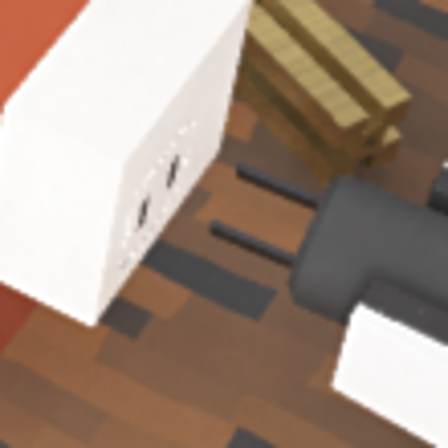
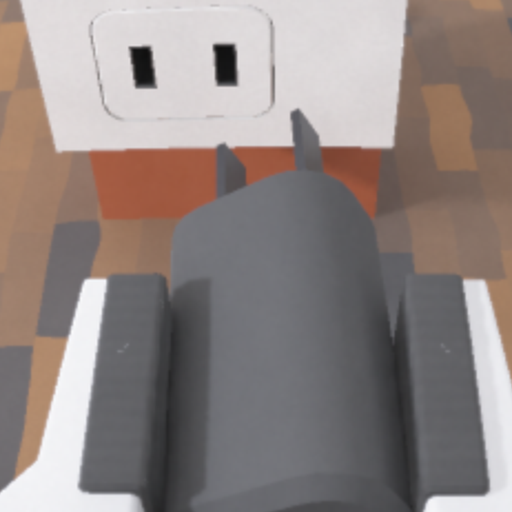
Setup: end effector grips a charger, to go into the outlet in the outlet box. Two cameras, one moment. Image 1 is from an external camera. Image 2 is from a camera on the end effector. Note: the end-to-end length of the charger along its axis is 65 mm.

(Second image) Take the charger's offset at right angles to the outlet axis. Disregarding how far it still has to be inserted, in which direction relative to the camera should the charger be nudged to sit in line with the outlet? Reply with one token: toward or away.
toward
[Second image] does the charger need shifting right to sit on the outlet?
no
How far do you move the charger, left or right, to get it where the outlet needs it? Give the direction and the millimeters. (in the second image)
13.2 mm left
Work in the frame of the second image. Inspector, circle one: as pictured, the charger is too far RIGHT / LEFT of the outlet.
Right
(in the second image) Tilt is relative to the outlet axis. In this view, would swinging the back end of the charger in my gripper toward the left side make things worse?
No
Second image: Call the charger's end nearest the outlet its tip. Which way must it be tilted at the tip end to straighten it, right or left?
right
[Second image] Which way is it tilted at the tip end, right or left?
left
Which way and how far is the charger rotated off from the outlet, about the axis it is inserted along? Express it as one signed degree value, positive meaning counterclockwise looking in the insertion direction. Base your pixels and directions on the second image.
+29°
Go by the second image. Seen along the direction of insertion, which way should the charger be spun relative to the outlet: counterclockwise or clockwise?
It should be spun clockwise.
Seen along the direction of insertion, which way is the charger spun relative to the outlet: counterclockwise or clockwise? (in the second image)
It's spun counterclockwise.
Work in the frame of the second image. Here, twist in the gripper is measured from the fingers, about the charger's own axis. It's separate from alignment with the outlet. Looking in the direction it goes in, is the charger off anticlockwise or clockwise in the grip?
anticlockwise
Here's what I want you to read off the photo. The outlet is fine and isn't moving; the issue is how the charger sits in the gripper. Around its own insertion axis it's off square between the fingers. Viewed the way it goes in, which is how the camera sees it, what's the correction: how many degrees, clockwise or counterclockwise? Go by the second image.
29 degrees clockwise
